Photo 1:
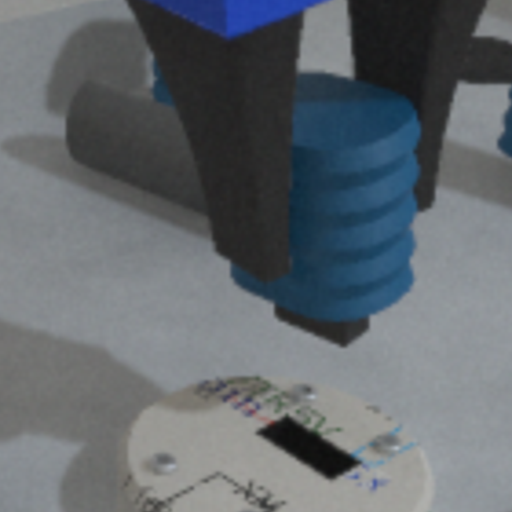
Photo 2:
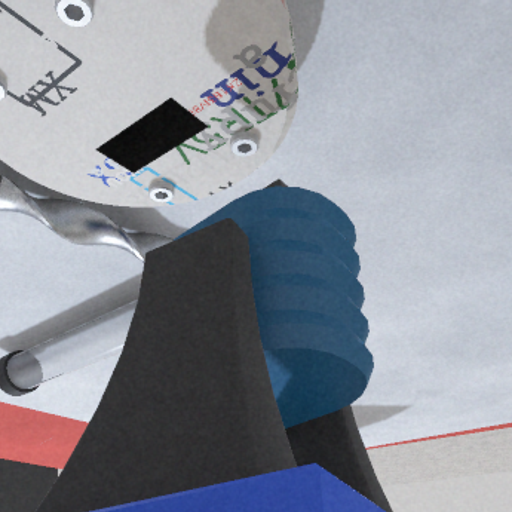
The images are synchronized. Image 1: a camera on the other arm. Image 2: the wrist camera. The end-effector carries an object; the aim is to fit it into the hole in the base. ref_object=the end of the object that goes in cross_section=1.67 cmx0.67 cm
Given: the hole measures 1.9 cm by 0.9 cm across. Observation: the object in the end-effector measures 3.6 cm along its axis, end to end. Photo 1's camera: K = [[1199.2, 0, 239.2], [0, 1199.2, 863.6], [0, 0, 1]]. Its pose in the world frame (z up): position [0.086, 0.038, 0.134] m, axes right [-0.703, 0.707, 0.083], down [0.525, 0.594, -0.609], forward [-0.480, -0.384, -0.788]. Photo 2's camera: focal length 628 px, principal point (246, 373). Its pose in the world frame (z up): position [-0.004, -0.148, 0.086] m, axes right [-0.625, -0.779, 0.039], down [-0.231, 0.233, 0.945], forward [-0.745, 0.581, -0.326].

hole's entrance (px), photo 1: (308, 447)
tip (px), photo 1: (321, 325)
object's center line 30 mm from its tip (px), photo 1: (318, 147)
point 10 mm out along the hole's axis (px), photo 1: (316, 396)
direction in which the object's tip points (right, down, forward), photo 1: [0.07, 0.59, 0.81]
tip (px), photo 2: (254, 211)
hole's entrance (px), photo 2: (150, 138)
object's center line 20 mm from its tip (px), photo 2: (258, 308)
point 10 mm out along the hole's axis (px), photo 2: (150, 187)
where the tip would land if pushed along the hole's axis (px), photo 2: (251, 147)
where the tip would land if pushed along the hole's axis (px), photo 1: (312, 393)
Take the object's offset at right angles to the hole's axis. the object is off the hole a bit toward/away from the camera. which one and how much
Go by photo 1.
away, 17.7 mm
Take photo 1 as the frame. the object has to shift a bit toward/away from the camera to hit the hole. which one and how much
toward, 17.7 mm
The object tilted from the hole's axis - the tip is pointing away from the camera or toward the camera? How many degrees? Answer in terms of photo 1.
away, 3°
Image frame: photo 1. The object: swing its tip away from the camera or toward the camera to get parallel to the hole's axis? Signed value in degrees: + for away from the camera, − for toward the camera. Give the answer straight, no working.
-3
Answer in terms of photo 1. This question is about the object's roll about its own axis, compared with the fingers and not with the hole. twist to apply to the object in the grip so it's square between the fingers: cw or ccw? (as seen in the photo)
cw
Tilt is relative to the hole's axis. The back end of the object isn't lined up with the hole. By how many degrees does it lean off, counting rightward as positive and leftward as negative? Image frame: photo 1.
-9°
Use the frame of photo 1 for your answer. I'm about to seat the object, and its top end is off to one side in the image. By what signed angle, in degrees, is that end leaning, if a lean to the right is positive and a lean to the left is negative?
-9°
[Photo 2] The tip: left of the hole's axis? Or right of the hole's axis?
right
